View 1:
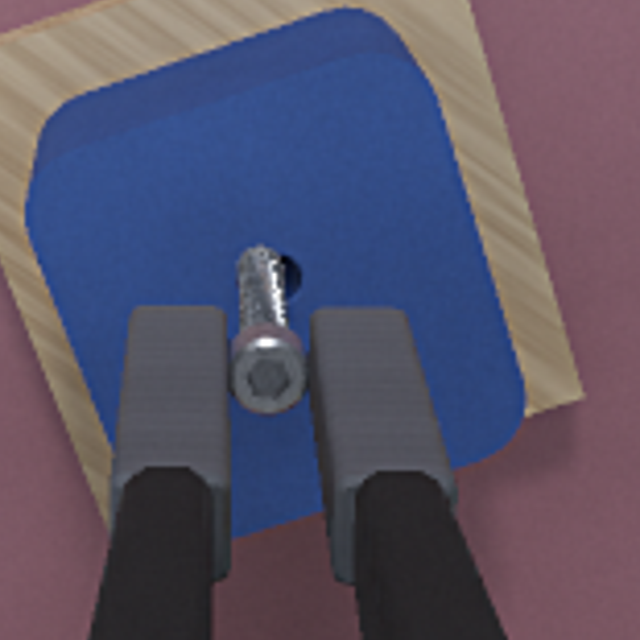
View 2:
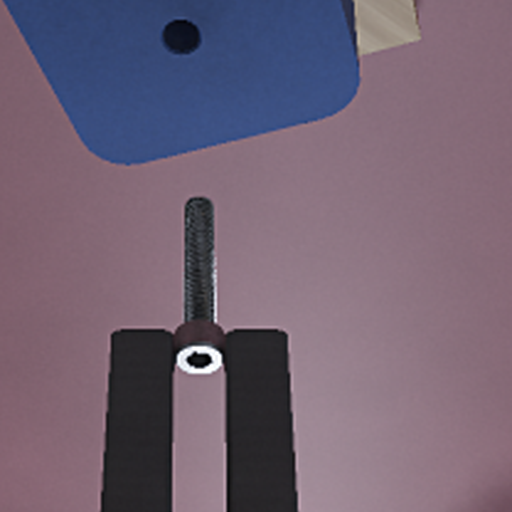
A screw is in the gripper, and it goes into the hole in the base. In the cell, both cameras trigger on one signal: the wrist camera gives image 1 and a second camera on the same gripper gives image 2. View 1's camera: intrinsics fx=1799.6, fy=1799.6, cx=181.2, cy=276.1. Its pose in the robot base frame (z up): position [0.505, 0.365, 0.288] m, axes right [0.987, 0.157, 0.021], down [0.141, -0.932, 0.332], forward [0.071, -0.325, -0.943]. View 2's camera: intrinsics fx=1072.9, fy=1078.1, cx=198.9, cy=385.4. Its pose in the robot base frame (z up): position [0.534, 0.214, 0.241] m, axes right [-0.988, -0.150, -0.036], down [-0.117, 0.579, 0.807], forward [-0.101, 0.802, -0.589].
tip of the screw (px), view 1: (259, 266)
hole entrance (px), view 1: (276, 280)
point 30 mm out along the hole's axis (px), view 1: (301, 396)
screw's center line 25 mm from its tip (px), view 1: (268, 375)
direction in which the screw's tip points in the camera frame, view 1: [0.01, -0.33, 0.94]
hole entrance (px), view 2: (181, 37)
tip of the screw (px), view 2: (199, 205)
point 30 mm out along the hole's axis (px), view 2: (169, 189)
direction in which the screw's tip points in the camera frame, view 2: [0.00, -0.81, 0.59]
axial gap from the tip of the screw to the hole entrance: 23 mm
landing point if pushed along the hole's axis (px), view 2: (205, 93)
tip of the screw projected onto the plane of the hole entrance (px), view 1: (245, 191)

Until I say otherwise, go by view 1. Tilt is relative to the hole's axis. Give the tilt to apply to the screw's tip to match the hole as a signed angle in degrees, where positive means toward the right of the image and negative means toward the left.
-2.0°

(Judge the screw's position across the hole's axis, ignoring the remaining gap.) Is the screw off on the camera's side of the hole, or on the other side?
the camera's side

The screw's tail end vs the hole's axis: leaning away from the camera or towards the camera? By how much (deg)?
towards, 0.4 degrees

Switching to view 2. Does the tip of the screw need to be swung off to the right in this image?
Yes.

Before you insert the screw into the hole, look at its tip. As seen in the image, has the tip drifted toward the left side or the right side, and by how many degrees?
The left side, 2.0 degrees

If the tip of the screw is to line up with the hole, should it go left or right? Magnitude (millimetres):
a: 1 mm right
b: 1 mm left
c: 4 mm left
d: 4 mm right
c
